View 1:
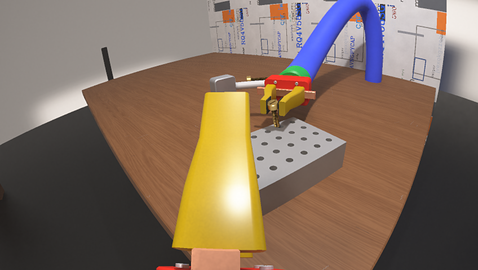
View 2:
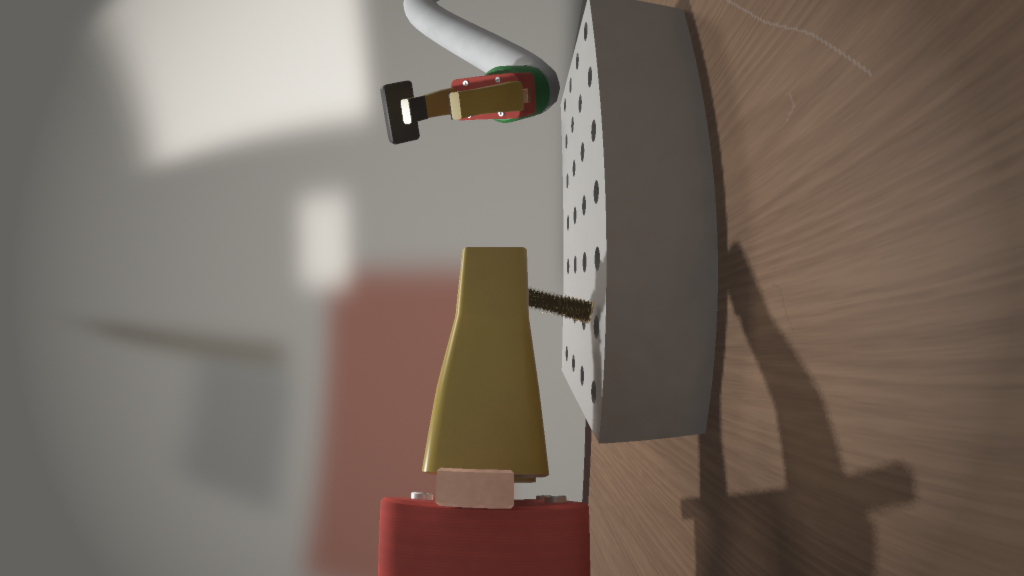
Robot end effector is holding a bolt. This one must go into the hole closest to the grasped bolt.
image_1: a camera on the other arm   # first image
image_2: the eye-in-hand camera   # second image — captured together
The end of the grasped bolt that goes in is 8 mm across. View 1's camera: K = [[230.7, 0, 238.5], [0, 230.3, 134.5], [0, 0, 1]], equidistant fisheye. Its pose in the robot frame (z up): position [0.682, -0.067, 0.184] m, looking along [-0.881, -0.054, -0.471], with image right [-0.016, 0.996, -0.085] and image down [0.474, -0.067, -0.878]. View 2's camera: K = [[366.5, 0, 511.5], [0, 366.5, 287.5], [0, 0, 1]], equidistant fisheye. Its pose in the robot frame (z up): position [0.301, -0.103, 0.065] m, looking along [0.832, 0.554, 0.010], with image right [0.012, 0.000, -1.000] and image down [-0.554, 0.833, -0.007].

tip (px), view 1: (277, 125)
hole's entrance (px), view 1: (280, 126)
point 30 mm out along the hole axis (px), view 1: (280, 106)
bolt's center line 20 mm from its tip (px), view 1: (274, 114)
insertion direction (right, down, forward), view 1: [0.09, 0.88, 0.47]
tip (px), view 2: (590, 312)
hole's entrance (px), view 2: (596, 327)
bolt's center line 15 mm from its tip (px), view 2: (546, 301)
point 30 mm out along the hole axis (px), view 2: (506, 327)
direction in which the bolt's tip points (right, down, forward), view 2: [0.97, 0.24, -0.08]
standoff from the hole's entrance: 2.4 mm
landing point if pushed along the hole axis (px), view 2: (597, 312)
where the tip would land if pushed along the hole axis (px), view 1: (277, 127)

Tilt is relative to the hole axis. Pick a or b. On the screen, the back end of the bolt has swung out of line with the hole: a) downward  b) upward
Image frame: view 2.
b

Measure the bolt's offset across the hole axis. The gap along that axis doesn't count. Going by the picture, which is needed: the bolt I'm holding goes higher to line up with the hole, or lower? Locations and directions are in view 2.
lower

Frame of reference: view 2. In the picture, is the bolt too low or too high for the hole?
It's too high in the picture.

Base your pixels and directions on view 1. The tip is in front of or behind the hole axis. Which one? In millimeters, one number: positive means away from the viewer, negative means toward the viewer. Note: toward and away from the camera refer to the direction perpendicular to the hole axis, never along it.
-1.9
